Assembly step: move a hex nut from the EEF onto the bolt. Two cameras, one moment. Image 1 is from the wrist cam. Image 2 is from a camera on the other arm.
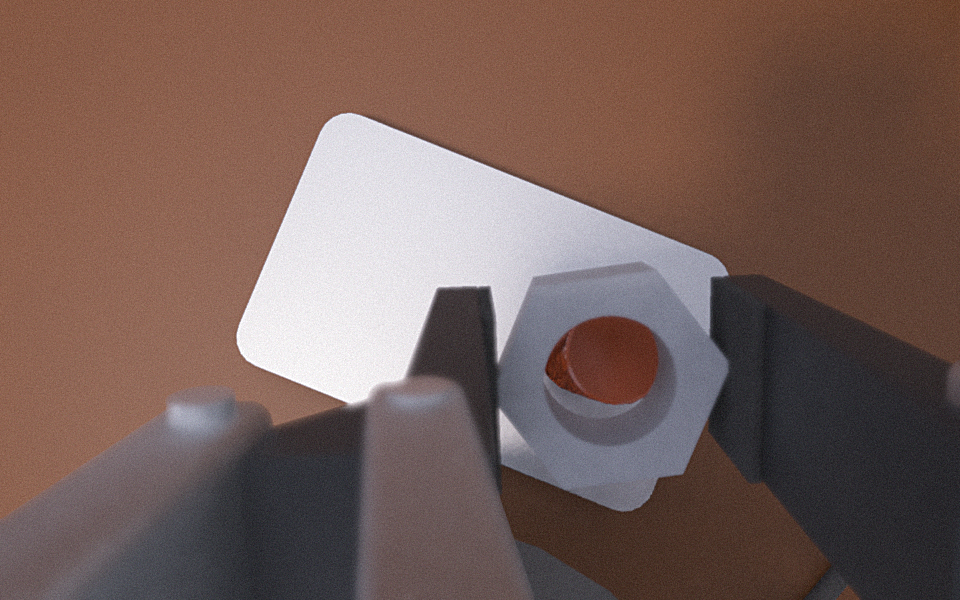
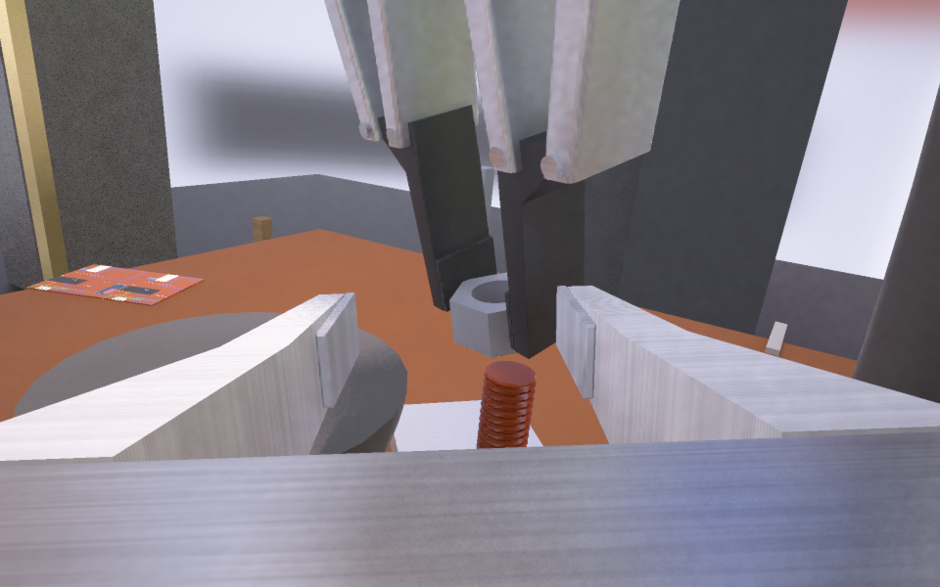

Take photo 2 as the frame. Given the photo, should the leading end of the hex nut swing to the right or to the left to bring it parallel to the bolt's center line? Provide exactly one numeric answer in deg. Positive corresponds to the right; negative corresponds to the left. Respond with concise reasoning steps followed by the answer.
Leading end at (502, 333)
10 mm back along its center line: (500, 302)
If it were straight, that would be at (506, 301)
The difference has a component of 5.7 px to the left
At about 3.47 px/mm, that's 5.7 / 3.47 = 1.6 mm
Its rear end leans asin(1.6 / 10) = 9° that way, so its leading end points to the right
Answer: -9
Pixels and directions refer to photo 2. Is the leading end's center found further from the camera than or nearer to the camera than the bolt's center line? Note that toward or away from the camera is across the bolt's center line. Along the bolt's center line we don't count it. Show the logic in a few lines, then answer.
Leading end at (502, 333), bolt at (510, 371)
Gap along the axis ≈ 11.0 mm
Pushed straight on, it lands at (498, 366)
Its miss has a component of 3.7 px further from the camera
Scale that way ≈ 1.51 px/mm
Offset = 3.7 / 1.51 = 2.5 mm
Answer: Further
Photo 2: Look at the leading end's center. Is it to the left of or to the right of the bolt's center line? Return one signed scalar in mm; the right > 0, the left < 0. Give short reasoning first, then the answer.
Leading end at (502, 333), bolt at (510, 371)
Gap along the axis ≈ 11.0 mm
Pushed straight on, it lands at (498, 366)
Its miss has a component of 12.3 px to the left
Scale that way ≈ 3.35 px/mm
Offset = 12.3 / 3.35 = 3.7 mm
Answer: -3.7
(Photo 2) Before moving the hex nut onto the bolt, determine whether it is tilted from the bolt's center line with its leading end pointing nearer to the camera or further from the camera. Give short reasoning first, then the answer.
Leading end at (502, 333)
10 mm back along its center line: (500, 302)
If it were straight, that would be at (506, 301)
The difference has a component of 1.1 px nearer to the camera
At about 1.18 px/mm, that's 1.1 / 1.18 = 0.9 mm
Its rear end leans asin(0.9 / 10) = 5° that way, so its leading end points further from the camera
Answer: Further
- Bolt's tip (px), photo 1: (616, 353)
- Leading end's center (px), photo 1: (598, 360)
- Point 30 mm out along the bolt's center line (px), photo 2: (522, 276)
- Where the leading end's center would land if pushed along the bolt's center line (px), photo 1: (588, 360)
